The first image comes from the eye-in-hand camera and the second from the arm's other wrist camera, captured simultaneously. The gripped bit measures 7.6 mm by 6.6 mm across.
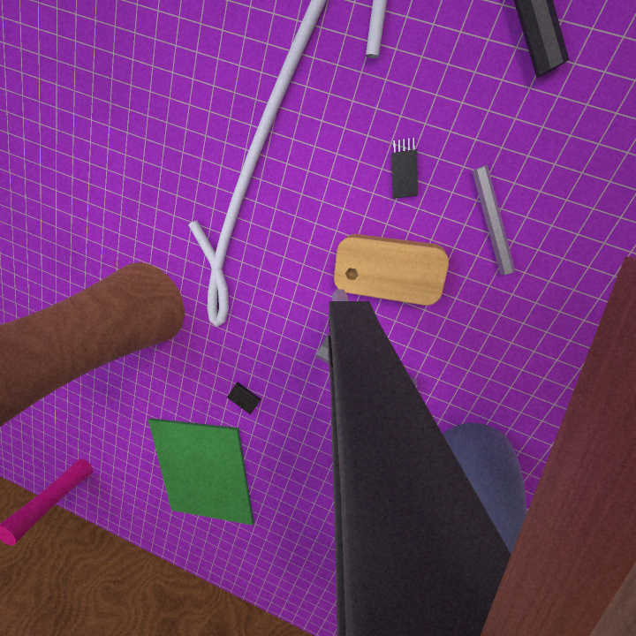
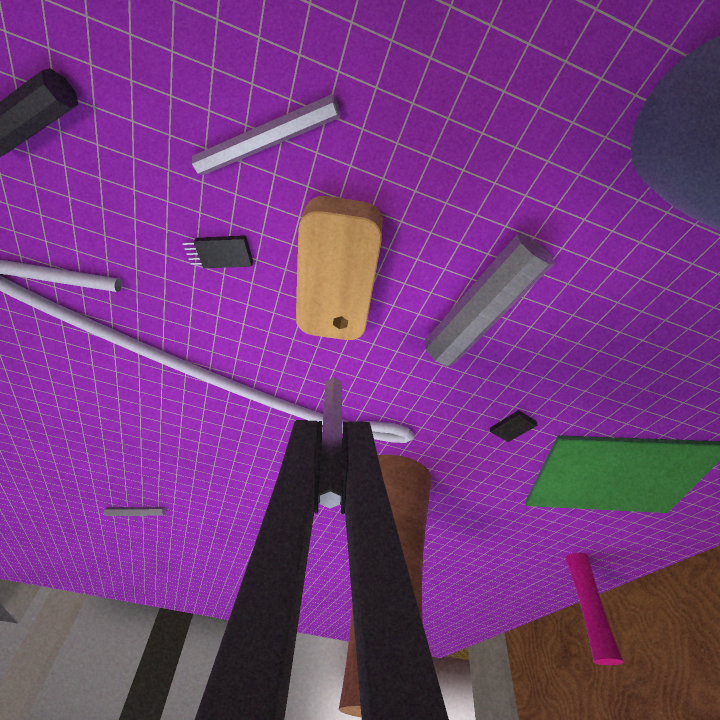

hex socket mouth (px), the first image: (351, 274)
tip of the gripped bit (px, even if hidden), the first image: (339, 295)
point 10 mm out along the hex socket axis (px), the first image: (349, 278)
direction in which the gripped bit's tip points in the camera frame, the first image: [0.00, -0.44, 0.90]
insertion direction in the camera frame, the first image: [0.26, -0.34, 0.90]
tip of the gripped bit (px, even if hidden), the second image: (333, 384)
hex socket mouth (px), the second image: (340, 322)
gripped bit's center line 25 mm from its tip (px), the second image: (332, 423)
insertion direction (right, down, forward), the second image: [0.08, -0.69, 0.72]
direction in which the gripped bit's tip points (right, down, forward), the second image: [-0.02, -0.49, 0.87]
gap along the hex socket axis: 40.3 mm
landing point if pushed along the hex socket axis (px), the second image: (342, 322)
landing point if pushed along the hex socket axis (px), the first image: (352, 276)
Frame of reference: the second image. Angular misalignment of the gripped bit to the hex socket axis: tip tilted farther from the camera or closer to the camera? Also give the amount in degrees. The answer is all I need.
15.2° farther
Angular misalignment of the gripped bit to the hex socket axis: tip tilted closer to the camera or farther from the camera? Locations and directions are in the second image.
farther
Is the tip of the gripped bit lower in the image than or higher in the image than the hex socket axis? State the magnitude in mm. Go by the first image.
1.2 mm lower
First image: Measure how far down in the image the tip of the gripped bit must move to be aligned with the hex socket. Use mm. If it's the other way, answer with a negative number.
-1.2
